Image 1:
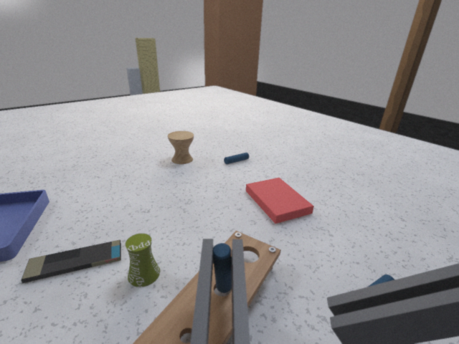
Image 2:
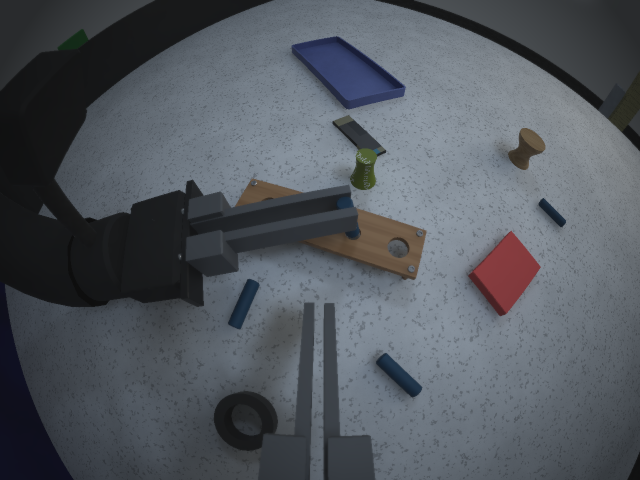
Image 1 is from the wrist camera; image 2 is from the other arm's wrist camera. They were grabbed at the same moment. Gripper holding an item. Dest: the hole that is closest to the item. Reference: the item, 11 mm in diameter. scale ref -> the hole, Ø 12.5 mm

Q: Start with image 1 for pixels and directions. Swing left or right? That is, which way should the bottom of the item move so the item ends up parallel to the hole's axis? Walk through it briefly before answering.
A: Bottom at (224, 285)
30 mm back along its center line: (222, 260)
If it were straight, that would be at (225, 252)
The difference has a component of 2.7 px left
At about 1.65 px/mm, that's 2.7 / 1.65 = 1.6 mm
Its top leans asin(1.6 / 30) = 3° that way, so its bottom points right
Final answer: Left

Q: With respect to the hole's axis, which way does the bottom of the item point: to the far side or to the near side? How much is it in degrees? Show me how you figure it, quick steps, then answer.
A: If it were straight, the item would be seen about 39° from end-on
It's seen about 28° from end-on
Its top leans 39 - 28 = 11° to the near side, so its bottom points to the far side
Final answer: 11° to the far side

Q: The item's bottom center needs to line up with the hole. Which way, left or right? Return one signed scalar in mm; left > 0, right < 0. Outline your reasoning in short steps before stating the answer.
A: Bottom at (224, 285), hole at (222, 288)
Gap along the axis ≈ 4.0 mm
Pushed straight in, it lands at (224, 289)
Its miss has a component of 1.6 px right
Scale that way ≈ 1.47 px/mm
Offset = 1.6 / 1.47 = 1.1 mm
Final answer: 1.1
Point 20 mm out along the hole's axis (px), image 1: (223, 267)
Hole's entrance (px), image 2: (353, 232)
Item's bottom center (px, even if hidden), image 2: (352, 231)
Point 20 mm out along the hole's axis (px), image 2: (354, 220)
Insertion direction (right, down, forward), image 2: [0.03, 0.44, 0.90]
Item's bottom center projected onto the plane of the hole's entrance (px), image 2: (352, 234)
